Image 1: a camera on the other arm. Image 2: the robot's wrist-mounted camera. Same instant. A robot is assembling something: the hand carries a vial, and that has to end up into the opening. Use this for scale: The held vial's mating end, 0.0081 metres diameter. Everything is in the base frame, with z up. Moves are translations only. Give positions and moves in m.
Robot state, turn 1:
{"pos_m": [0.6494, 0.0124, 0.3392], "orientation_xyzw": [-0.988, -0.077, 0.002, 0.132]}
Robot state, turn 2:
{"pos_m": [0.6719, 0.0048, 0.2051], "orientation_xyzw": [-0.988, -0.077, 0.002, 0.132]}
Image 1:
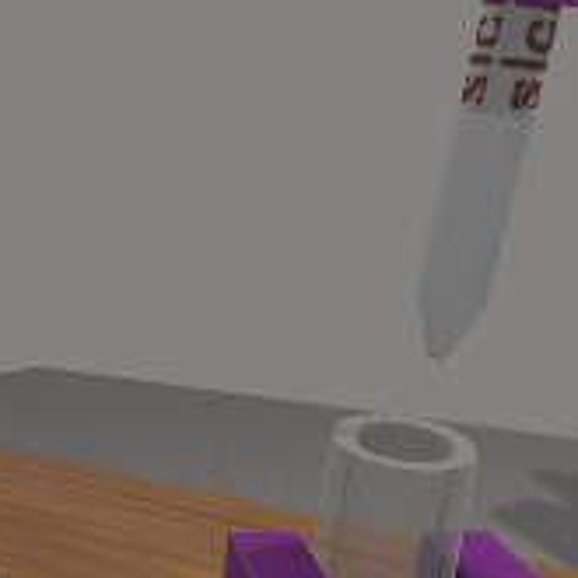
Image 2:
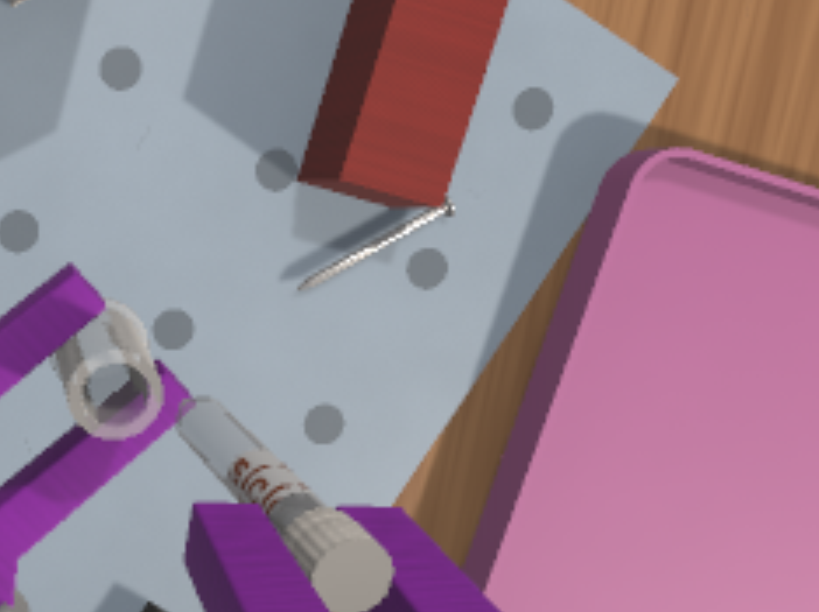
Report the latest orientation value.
[-0.988, -0.077, 0.002, 0.132]

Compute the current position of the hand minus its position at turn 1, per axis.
[0.0225, -0.0076, -0.1341]

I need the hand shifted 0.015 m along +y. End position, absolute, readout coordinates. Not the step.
[0.6719, 0.0198, 0.2051]
